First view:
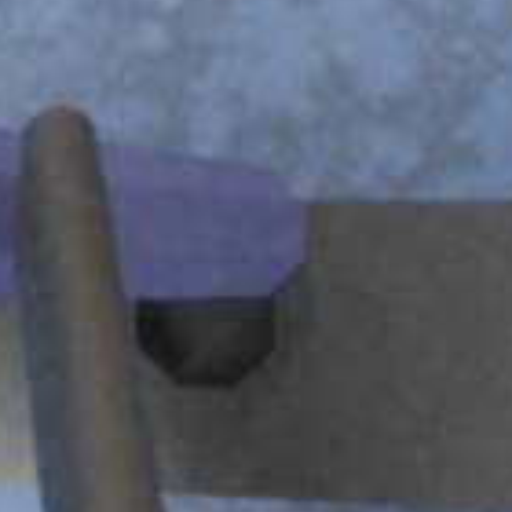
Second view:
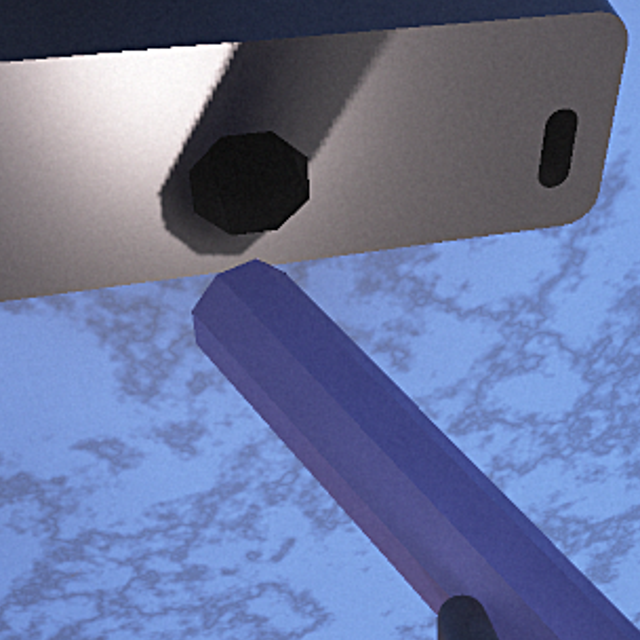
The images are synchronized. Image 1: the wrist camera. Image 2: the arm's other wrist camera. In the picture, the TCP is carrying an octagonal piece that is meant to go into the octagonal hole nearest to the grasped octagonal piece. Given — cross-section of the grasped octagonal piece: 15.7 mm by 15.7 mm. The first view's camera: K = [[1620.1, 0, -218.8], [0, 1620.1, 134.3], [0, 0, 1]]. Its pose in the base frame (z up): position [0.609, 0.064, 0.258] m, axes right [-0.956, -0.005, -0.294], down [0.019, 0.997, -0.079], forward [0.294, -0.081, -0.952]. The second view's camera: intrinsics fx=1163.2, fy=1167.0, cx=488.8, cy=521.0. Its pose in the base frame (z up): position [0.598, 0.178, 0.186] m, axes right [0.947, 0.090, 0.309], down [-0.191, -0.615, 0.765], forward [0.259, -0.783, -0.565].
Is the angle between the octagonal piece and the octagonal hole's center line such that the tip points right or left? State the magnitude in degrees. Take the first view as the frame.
21° right
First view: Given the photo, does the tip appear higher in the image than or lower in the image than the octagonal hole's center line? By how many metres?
0.0113 m higher
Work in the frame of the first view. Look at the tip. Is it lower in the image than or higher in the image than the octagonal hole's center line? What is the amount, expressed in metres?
0.0113 m higher
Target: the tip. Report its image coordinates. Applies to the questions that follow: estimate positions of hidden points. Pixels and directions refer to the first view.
(240, 230)
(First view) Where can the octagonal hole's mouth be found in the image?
(204, 319)
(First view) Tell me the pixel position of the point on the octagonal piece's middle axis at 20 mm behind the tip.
(170, 226)
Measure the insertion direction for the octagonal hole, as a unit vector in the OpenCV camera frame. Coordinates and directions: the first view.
[0.29, 0.08, 0.95]
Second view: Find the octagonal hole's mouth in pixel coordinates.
(250, 185)
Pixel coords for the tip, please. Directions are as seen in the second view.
(239, 306)
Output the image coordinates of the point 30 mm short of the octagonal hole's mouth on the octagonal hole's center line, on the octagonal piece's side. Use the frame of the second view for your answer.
(294, 320)
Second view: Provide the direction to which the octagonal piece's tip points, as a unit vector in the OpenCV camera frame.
[-0.63, -0.65, 0.43]
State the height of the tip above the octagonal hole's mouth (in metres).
0.0131
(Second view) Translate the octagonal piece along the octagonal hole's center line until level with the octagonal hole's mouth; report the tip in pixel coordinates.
(223, 250)
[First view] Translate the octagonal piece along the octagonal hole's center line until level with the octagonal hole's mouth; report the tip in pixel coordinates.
(243, 232)
